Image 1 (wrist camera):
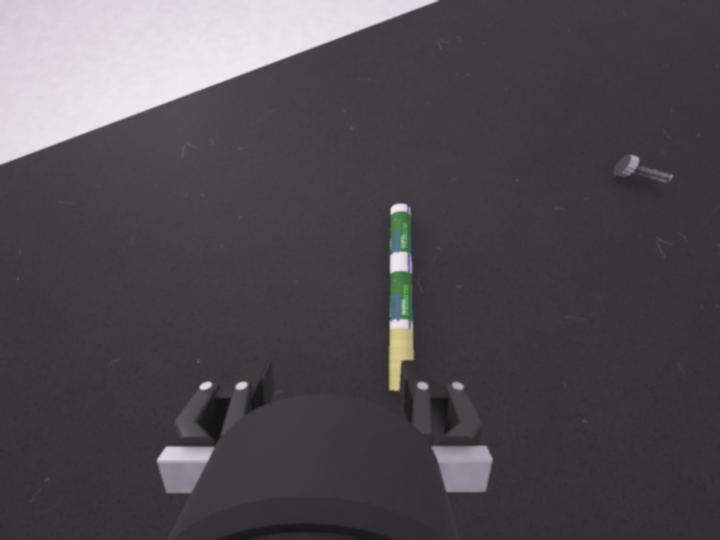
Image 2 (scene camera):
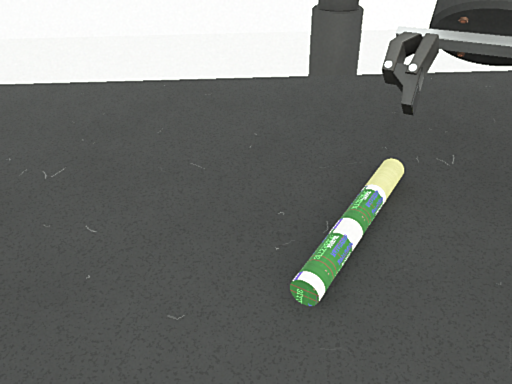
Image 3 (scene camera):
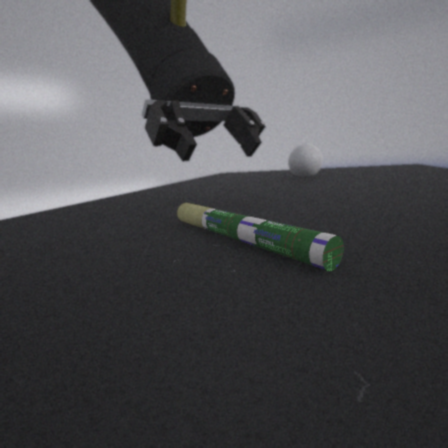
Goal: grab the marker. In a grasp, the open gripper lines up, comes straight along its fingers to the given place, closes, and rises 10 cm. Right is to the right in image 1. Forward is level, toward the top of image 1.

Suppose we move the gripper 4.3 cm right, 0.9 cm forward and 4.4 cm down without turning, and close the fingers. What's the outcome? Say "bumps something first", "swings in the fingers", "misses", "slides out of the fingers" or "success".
success
